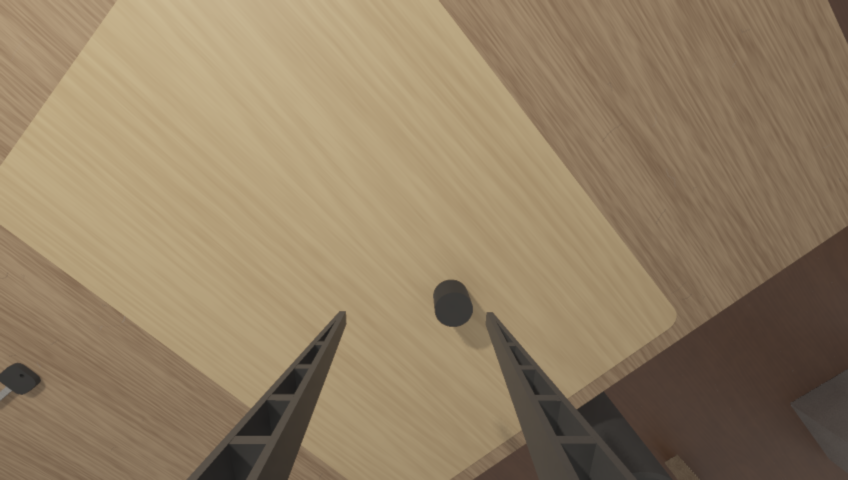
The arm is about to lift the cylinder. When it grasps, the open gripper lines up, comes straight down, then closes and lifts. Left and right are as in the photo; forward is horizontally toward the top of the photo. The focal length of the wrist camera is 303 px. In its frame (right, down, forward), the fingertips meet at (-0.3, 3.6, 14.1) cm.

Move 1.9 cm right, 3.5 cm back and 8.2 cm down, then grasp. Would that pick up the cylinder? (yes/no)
yes

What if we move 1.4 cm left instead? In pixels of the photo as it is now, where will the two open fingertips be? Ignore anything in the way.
(315, 317) and (455, 318)

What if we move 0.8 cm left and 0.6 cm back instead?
(329, 329) and (468, 329)

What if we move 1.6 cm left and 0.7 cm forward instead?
(310, 303) and (452, 304)

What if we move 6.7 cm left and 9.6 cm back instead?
(235, 475) and (355, 474)
